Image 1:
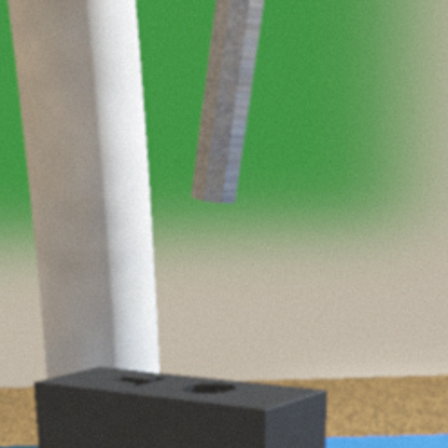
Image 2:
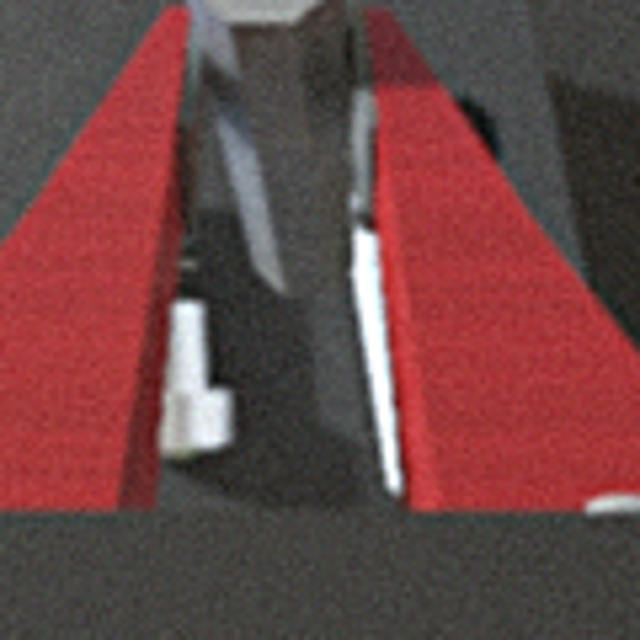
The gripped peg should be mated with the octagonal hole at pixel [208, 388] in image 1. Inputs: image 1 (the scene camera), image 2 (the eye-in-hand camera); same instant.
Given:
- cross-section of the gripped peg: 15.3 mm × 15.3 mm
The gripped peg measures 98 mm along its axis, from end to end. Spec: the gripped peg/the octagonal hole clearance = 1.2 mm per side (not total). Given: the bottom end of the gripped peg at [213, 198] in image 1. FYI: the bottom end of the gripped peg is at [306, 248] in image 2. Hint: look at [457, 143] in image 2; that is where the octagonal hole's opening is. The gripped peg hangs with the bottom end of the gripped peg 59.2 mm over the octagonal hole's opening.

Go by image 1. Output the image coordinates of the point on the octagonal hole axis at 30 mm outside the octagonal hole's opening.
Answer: [206, 296]

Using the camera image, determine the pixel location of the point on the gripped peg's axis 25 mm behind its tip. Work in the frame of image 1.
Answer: [223, 123]

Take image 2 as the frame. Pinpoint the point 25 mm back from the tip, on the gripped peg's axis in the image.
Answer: [298, 195]

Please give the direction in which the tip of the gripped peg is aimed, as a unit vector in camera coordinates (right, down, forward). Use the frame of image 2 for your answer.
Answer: [0.07, 0.40, 0.91]

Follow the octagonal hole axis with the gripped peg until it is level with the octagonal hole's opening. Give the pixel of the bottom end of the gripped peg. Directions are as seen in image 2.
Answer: [309, 276]

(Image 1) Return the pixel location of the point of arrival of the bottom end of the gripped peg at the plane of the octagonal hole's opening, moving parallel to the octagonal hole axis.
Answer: [217, 368]

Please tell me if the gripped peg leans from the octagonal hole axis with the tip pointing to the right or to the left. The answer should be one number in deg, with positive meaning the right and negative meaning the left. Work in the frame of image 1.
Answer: -9

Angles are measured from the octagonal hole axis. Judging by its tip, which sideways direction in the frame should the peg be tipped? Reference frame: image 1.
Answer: Right

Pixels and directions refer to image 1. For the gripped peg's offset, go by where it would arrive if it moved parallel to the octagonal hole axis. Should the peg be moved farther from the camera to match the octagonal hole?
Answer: No

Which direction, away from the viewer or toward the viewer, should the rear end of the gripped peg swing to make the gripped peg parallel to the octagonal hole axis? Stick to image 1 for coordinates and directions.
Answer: away
